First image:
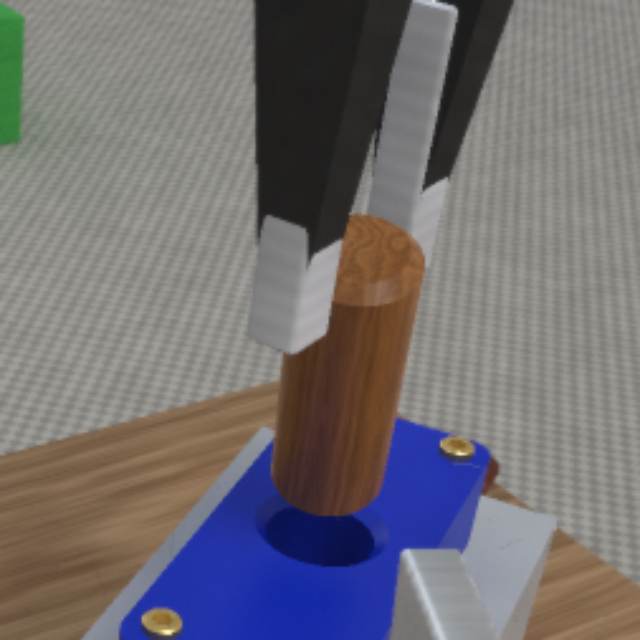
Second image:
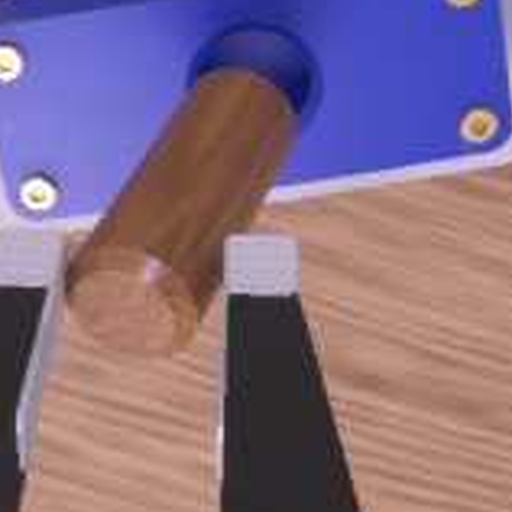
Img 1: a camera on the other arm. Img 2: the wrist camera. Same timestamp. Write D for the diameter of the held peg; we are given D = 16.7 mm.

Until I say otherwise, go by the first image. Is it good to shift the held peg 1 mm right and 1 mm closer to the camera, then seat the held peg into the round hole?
No. That move goes the wrong way. Swing the held peg's tail end 18.0 deg farther from the camera, pivoting on its tip. Shift the held peg 1 mm right and 1 mm farther from the camera. Then slide it straight in.
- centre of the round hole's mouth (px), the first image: [321, 526]
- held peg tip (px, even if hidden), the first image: [325, 480]
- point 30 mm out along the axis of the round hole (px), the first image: [353, 356]
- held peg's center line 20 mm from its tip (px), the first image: [339, 391]
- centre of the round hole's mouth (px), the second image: [254, 87]
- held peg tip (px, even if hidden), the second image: [243, 113]
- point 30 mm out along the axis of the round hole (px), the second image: [254, 181]
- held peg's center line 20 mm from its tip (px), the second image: [198, 189]
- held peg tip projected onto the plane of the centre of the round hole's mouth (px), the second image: [244, 87]
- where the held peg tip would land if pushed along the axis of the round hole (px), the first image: [316, 530]
